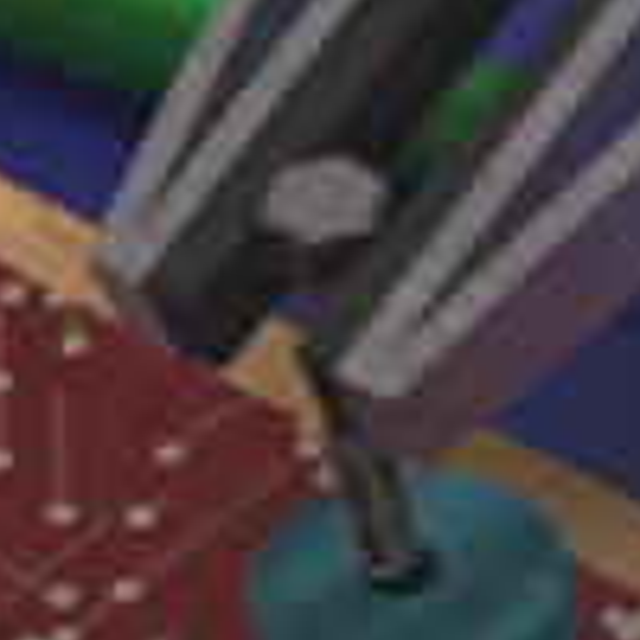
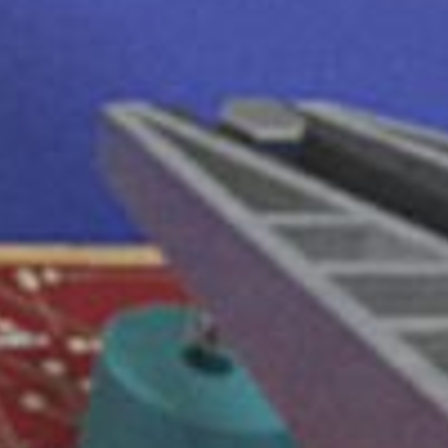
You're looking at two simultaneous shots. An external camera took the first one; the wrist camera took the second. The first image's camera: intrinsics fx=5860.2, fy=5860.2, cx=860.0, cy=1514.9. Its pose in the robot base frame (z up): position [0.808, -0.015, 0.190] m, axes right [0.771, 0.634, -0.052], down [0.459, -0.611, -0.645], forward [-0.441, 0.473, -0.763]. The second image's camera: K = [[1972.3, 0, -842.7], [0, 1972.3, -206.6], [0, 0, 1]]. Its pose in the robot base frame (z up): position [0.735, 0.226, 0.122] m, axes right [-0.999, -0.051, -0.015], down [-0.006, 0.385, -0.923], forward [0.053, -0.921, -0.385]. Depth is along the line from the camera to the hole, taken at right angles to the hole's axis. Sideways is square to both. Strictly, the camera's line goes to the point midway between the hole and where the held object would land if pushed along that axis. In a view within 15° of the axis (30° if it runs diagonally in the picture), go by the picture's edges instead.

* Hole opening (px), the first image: (403, 569)
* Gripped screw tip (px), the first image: (383, 553)
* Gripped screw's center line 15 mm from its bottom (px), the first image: (333, 258)
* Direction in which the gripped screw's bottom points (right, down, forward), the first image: [0.07, 0.64, 0.76]
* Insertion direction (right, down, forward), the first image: [0.05, 0.64, 0.76]
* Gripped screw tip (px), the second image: (210, 339)
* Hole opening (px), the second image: (207, 361)
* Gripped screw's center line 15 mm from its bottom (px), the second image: (254, 154)
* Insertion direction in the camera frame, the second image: [0.01, 0.92, 0.38]
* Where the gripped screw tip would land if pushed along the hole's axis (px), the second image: (206, 354)
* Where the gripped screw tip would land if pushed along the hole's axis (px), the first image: (387, 577)

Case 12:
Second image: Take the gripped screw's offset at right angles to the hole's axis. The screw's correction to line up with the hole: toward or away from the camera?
Toward

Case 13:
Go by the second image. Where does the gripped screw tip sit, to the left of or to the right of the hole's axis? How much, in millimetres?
Left, 0.2 mm
